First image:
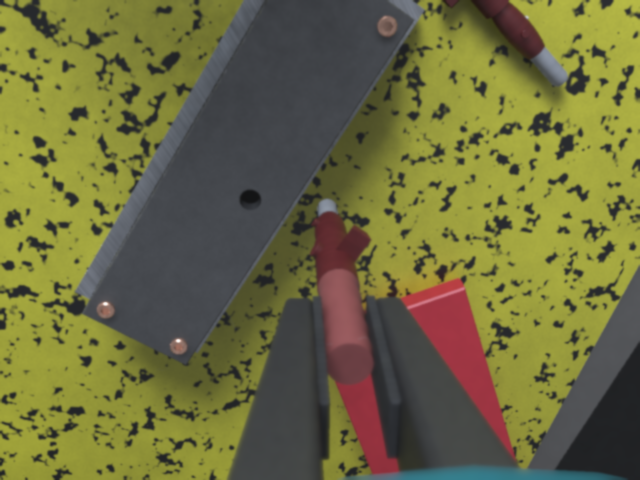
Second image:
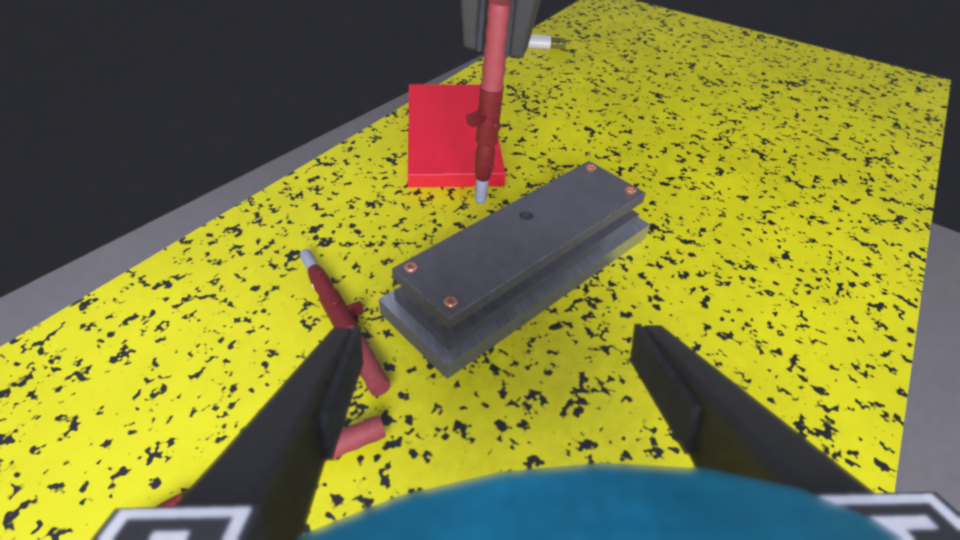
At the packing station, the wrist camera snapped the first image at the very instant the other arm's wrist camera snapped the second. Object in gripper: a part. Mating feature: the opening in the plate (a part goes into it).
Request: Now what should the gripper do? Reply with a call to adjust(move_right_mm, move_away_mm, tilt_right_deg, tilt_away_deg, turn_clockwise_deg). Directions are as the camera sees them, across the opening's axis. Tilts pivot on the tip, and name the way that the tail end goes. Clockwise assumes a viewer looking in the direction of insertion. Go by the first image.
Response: adjust(-21.8, -4.3, 2, 1, 0)
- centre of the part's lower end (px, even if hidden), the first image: (326, 206)
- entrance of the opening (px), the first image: (250, 199)
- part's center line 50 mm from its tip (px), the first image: (336, 276)
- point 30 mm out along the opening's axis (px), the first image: (248, 237)
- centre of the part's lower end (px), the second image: (480, 201)
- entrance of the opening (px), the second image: (526, 215)
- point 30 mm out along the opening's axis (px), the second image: (533, 158)
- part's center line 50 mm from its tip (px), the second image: (490, 101)
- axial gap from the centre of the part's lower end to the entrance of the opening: 1.4 mm
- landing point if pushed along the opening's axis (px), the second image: (480, 203)
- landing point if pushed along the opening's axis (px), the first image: (326, 205)
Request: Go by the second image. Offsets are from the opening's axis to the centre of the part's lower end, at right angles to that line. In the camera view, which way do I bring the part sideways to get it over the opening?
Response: To the right
